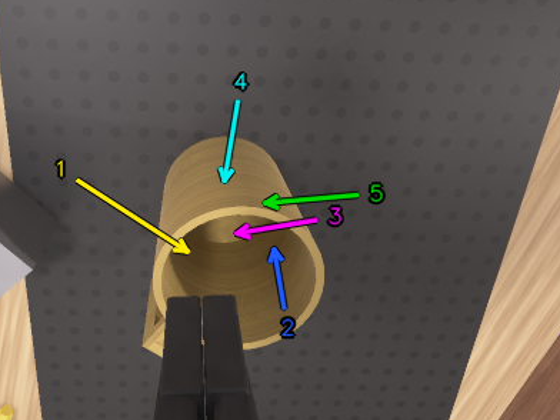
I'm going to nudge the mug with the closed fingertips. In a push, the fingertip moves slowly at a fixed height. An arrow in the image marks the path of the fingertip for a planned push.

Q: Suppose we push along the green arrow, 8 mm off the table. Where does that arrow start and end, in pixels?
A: From [357, 195] to [265, 203]

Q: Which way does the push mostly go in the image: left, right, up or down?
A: left

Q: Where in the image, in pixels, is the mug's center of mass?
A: [221, 232]

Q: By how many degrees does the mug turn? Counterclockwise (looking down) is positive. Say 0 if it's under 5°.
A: 0
